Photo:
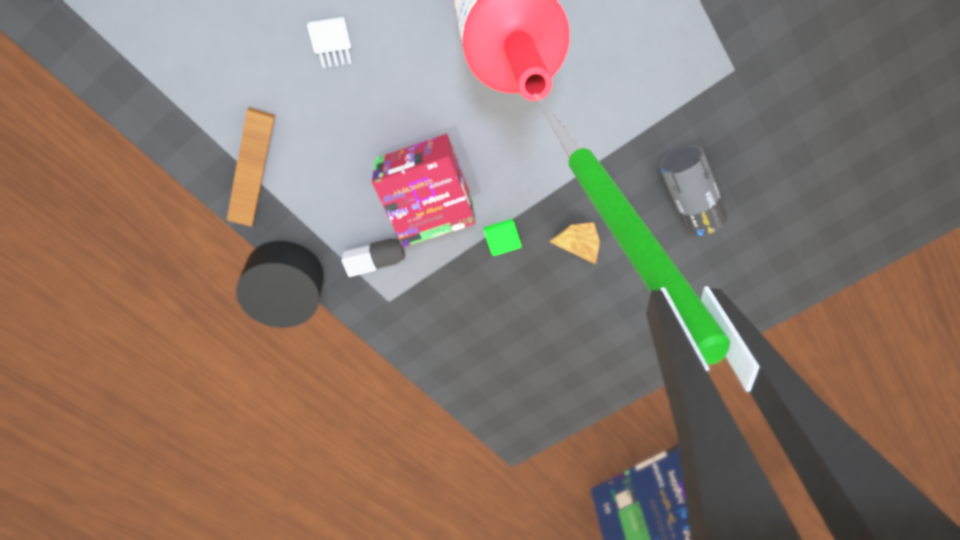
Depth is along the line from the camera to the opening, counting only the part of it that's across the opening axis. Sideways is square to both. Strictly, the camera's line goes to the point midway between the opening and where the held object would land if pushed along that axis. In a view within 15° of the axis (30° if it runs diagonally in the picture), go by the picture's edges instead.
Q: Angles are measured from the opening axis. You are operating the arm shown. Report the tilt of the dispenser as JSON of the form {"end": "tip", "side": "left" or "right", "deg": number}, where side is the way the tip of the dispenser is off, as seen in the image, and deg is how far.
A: {"end": "tip", "side": "left", "deg": 5}

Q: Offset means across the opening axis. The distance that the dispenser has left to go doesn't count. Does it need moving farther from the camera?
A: Yes.

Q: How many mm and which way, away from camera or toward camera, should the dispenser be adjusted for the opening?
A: 0.9 mm away from the camera.

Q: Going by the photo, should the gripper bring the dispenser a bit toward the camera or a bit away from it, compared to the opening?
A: A bit away from the camera, 0.9 mm.

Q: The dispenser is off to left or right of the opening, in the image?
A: Left

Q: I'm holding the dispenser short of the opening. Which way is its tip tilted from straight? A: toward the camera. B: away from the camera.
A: A
